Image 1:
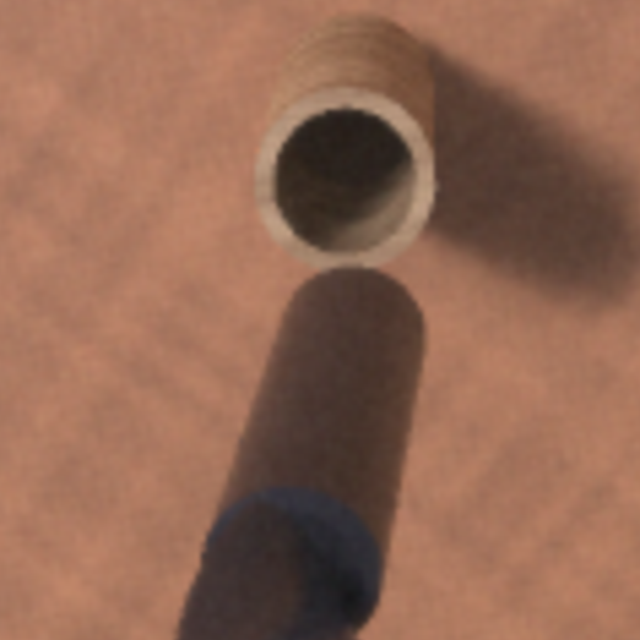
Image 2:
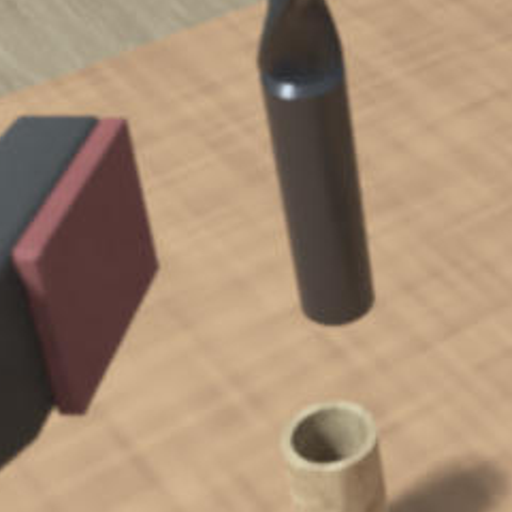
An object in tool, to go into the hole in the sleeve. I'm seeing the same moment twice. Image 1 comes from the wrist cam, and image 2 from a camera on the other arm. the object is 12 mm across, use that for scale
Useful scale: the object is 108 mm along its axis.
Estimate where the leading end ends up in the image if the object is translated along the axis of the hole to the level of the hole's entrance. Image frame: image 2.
[358, 433]

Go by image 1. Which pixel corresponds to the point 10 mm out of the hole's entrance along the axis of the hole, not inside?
[341, 209]

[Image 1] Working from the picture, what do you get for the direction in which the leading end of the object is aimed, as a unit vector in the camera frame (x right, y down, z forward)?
[0.14, -0.51, 0.85]

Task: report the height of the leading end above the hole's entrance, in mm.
30.6

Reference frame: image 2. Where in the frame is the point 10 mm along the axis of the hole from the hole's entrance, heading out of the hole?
[321, 395]

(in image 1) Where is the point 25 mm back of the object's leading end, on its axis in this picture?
[324, 447]

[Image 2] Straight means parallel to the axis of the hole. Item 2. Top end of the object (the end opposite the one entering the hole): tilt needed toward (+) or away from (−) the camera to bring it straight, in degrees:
-4°

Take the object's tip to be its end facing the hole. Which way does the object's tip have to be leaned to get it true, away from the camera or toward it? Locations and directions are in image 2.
Toward

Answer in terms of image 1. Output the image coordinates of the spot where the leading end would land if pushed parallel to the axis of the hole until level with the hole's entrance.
[362, 236]

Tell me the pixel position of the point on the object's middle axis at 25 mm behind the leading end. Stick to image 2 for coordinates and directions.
[320, 189]

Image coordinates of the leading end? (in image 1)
[353, 334]

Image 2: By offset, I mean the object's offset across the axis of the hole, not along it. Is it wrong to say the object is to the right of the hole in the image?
No

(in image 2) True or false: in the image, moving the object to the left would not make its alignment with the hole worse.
True

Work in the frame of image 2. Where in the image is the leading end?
[338, 304]

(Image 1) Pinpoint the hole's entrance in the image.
[344, 182]

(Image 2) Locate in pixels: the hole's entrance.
[329, 435]

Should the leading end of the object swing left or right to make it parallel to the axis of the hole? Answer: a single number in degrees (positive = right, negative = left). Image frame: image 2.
0
